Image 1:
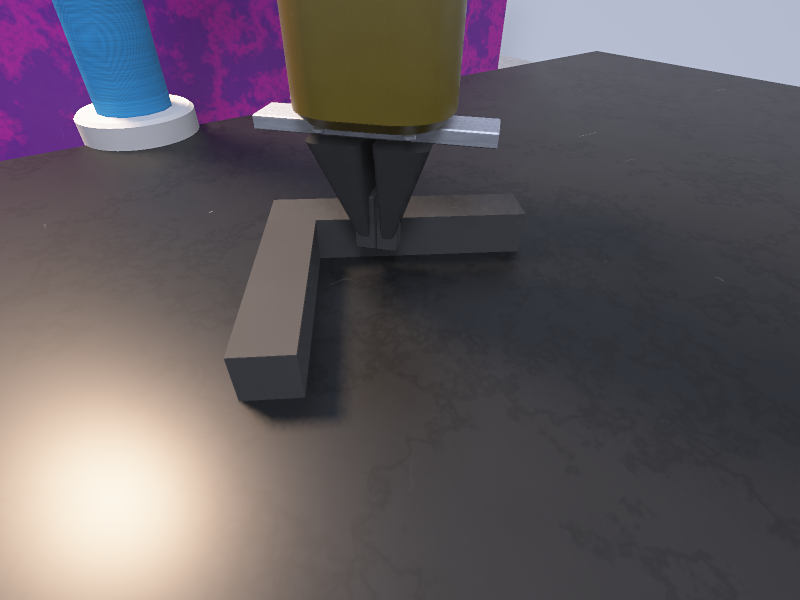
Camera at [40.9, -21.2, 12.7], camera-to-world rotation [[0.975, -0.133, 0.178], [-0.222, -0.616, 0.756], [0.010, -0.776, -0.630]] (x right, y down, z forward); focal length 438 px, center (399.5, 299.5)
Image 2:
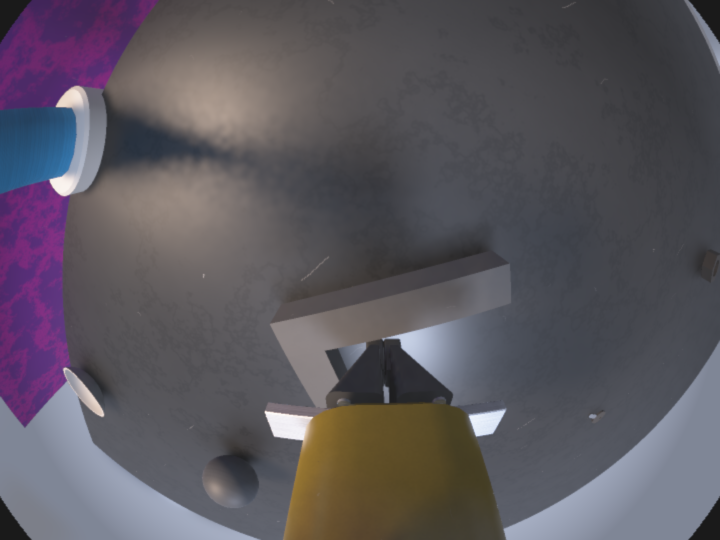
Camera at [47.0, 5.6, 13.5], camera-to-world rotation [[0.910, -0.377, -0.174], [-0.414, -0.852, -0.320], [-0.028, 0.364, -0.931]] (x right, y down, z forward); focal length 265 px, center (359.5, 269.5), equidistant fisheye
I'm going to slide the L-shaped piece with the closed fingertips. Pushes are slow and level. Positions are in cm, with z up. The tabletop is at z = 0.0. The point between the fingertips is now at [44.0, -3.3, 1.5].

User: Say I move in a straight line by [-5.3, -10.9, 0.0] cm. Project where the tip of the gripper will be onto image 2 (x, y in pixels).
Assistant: [371, 452]

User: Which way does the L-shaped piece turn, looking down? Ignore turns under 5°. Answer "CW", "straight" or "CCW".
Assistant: straight

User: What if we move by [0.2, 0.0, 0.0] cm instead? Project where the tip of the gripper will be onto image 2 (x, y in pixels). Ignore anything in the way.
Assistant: [385, 345]

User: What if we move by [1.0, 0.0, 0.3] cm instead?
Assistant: [399, 344]

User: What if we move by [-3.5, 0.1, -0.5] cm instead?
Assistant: [327, 357]

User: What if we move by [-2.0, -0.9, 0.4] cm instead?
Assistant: [357, 371]
